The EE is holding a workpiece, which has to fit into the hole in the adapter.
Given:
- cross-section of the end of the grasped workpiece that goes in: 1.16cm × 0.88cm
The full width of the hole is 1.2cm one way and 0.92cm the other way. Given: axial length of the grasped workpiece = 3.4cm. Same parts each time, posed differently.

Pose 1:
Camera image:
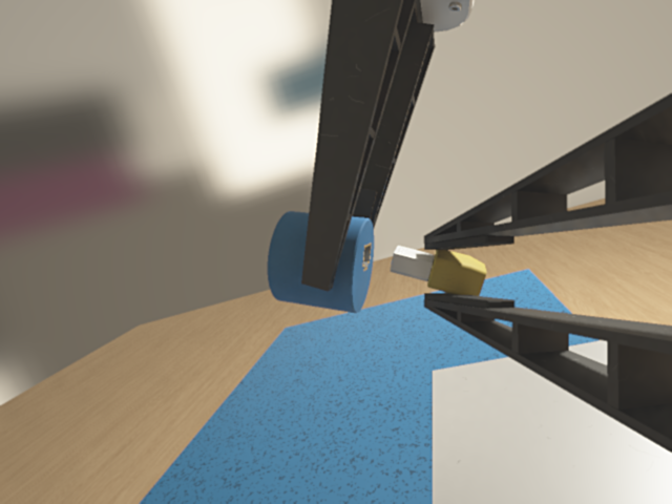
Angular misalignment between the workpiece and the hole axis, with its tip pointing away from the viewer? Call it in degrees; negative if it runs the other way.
-3
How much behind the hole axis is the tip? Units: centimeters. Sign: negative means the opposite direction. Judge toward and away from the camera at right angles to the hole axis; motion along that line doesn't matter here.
-0.3
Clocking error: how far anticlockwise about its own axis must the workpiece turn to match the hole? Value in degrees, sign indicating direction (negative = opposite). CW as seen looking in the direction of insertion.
-8

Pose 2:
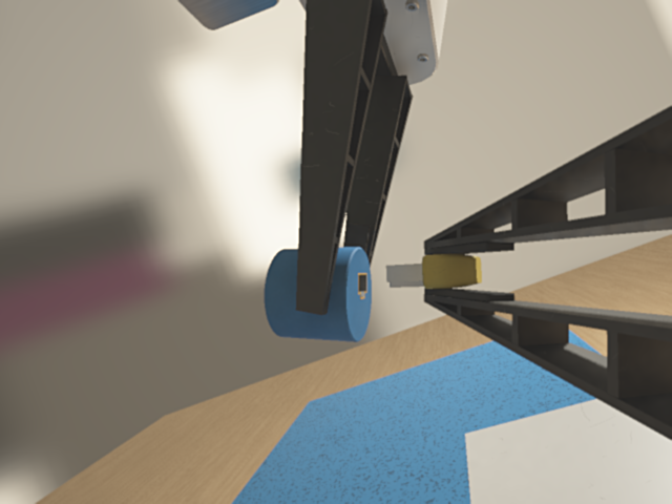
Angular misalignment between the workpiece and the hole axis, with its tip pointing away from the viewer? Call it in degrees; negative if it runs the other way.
8
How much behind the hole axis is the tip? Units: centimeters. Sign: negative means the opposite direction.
0.0
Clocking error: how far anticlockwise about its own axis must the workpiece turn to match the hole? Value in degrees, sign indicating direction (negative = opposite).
1

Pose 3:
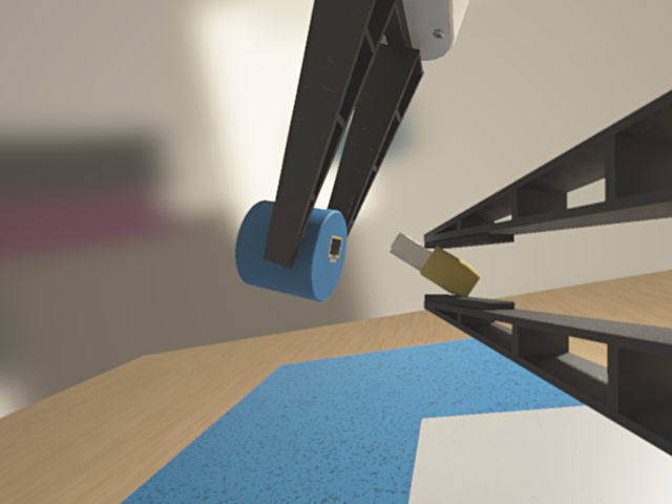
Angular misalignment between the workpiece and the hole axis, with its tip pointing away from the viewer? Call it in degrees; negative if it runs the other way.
2
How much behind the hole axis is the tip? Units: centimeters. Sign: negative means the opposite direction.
-0.1
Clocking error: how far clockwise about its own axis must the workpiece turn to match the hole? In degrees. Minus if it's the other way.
0
